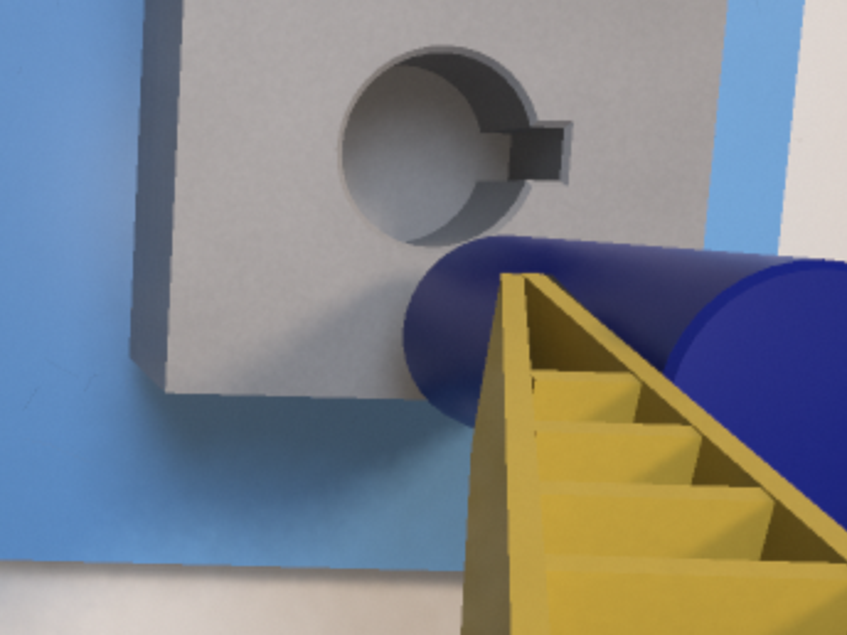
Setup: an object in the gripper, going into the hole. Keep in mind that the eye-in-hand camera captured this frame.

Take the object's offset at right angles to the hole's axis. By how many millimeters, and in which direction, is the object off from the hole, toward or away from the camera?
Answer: 7.1 mm away from the camera
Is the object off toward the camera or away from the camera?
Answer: away from the camera
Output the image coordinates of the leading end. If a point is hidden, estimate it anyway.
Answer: (497, 332)
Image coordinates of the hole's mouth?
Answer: (438, 150)
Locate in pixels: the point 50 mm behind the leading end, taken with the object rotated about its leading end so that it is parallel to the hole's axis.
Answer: (690, 382)
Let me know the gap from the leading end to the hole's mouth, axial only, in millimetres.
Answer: 7.9 mm
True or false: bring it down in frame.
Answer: False
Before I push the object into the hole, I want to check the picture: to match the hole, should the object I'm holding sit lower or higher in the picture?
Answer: higher
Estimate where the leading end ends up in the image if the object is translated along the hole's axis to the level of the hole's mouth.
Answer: (476, 326)
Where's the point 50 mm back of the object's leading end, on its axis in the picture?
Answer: (690, 382)
